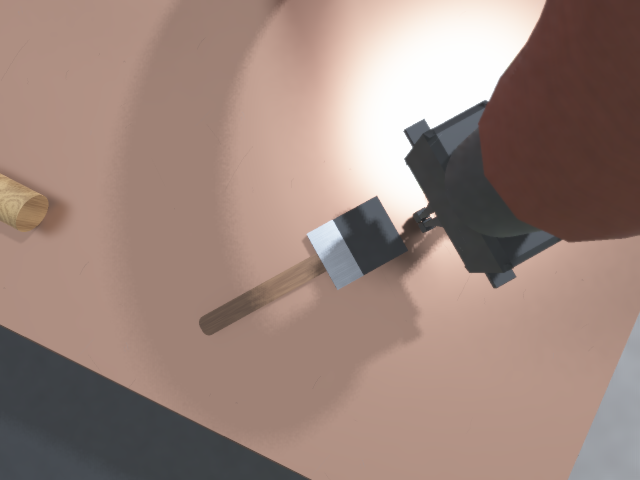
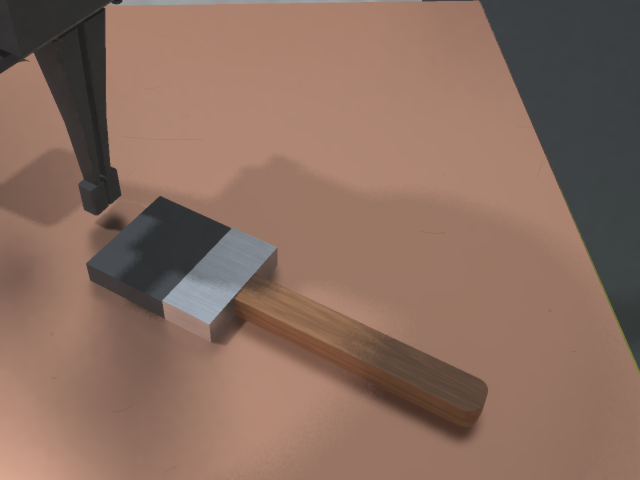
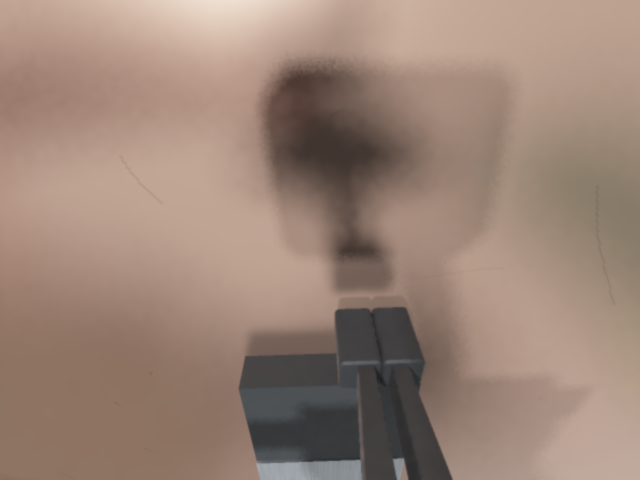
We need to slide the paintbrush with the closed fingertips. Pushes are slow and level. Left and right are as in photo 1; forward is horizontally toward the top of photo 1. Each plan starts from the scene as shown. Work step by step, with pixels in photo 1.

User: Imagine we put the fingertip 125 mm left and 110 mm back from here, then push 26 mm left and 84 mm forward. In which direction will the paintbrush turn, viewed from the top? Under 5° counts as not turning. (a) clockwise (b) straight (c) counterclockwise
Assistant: Center of mass: (321, 262)
Path: (280, 347) to (251, 250)
Looking along the push, its line passes 56 mm left of the center of mass.
Pushing on the left turns it clockwise.
Answer: a

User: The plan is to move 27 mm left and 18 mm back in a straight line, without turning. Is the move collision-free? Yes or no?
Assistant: Path of the gripper's tip: (421, 221) to (391, 241)
Height above the table: 8 mm to 8 mm
After 21 mm, a finger hits the paintbrush at (400, 237).
Answer: No

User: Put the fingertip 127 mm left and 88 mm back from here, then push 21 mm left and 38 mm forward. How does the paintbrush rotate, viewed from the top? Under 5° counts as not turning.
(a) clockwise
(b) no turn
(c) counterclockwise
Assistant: Center of mass: (321, 262)
Path: (278, 321) to (254, 277)
Looking along the push, its line passes 58 mm left of the center of mass.
Pushing on the left turns it clockwise.
Answer: a

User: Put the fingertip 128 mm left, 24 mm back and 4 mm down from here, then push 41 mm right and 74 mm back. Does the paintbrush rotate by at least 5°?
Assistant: Center of mass: (321, 262)
Path: (278, 248) to (324, 333)
Looking along the push, its line passes 28 mm right of the center of mass.
Pushing on the right turns it counterclockwise.
Answer: Yes.

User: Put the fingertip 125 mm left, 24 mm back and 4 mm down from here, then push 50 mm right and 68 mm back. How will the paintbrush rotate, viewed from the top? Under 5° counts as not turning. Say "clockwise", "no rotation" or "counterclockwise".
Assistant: Center of mass: (321, 262)
Path: (280, 248) to (336, 325)
Looking along the push, its line passes 22 mm right of the center of mass.
Pushing on the right turns it counterclockwise.
Answer: counterclockwise

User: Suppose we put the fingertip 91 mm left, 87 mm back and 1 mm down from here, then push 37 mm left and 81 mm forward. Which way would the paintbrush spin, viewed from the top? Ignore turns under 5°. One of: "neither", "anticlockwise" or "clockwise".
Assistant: Center of mass: (321, 262)
Path: (319, 320) to (277, 228)
Looking along the push, its line passes 23 mm left of the center of mass.
Pushing on the left turns it clockwise.
Answer: clockwise
